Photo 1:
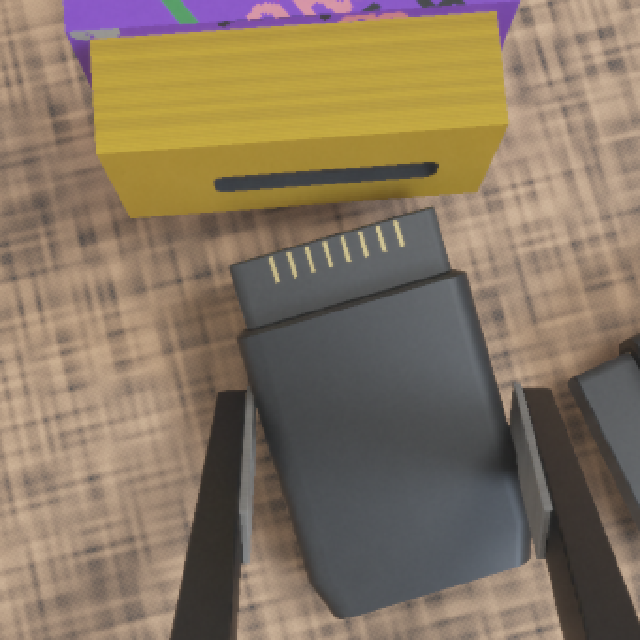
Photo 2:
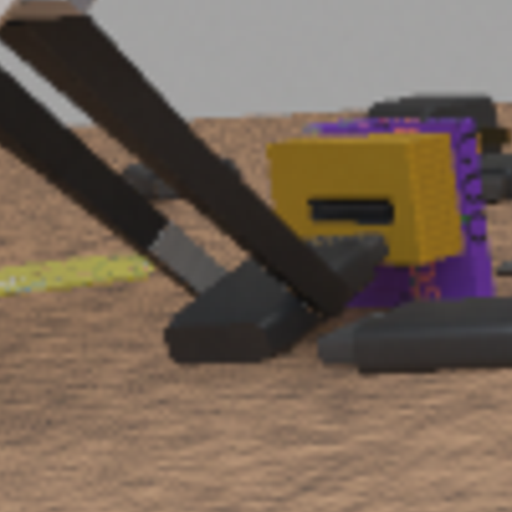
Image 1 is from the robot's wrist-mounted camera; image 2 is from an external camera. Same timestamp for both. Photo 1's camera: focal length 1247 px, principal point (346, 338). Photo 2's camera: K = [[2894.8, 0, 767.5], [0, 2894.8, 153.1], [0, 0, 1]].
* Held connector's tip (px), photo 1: (330, 235)
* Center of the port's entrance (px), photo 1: (326, 177)
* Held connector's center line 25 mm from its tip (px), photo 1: (380, 409)
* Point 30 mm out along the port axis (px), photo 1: (345, 404)
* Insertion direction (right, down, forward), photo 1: [-0.09, -0.98, 0.17]
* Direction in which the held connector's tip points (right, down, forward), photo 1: [-0.28, -0.96, -0.10]
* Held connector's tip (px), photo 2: (337, 247)
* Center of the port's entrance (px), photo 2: (350, 209)
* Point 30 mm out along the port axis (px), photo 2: (254, 233)
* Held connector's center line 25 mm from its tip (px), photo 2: (279, 293)
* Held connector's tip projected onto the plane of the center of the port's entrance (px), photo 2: (355, 243)
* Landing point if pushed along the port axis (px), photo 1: (326, 194)

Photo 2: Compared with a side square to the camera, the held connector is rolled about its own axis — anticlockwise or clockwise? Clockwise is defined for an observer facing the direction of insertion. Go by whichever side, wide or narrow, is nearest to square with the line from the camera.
Clockwise

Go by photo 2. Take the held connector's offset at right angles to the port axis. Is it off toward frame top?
No

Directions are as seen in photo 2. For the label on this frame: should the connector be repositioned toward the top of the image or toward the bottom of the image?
Top

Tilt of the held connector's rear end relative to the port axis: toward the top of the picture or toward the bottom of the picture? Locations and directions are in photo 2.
Down

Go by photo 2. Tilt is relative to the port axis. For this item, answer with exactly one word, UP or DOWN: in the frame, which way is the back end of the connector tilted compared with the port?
DOWN

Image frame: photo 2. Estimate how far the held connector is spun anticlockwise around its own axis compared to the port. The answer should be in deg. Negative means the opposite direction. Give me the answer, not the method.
0

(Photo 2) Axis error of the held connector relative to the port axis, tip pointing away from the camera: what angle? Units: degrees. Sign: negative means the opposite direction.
9

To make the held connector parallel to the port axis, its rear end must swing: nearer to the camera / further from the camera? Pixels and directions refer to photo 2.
Further
